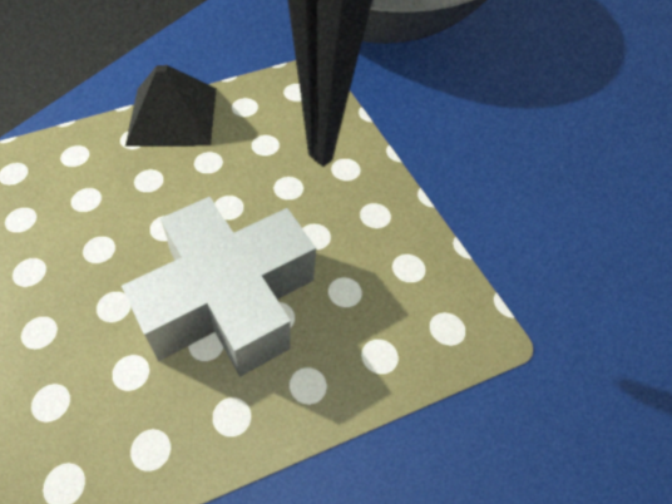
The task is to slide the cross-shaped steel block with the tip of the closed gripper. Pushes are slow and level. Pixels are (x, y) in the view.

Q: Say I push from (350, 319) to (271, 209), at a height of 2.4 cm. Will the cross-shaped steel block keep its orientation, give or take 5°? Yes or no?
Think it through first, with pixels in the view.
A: In the view, it goes mostly up.
The center of mass is at (224, 283). Projected to the push's height, it's at (222, 276).
The push's line passes right of the center of mass.
Pushing up, right of the center of mass, turns it counterclockwise.
Answer: No
